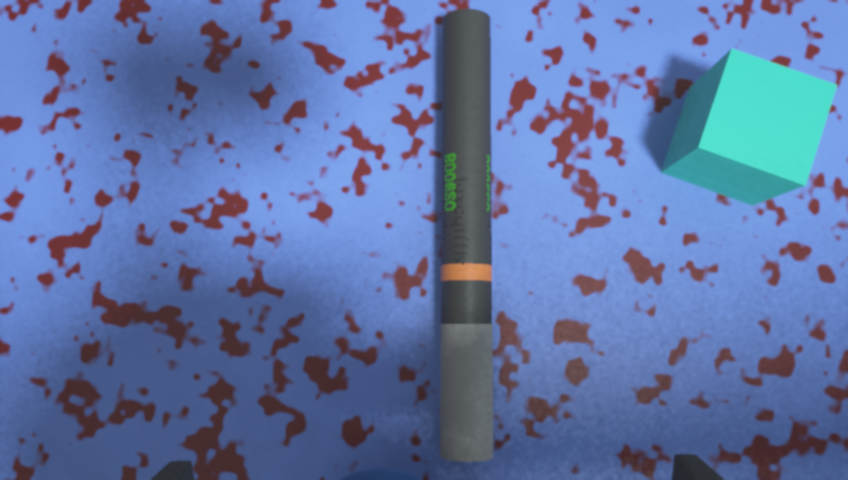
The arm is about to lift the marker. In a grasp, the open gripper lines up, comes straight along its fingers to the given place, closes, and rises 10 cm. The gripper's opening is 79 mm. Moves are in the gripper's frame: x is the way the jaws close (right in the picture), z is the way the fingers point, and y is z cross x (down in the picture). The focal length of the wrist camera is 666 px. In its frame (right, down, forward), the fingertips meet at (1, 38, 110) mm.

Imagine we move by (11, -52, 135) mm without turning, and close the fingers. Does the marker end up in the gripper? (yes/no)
yes

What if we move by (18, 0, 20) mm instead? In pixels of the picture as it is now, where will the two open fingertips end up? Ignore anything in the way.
(319, 407) and (727, 402)

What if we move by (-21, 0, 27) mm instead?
(135, 393) and (522, 388)

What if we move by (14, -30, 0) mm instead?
(262, 310) and (785, 302)
